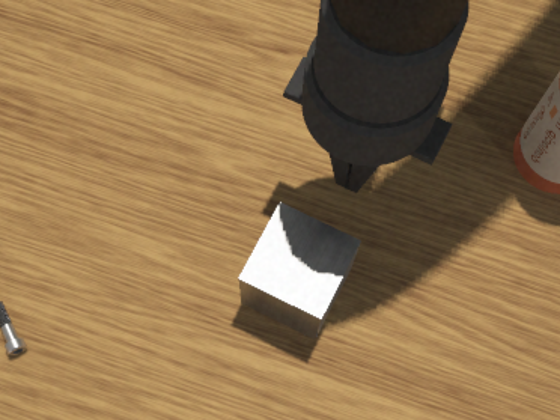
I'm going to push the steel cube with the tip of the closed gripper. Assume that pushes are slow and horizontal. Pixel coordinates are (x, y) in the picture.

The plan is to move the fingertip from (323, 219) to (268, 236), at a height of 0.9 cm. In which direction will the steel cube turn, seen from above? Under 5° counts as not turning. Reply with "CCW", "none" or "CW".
CCW
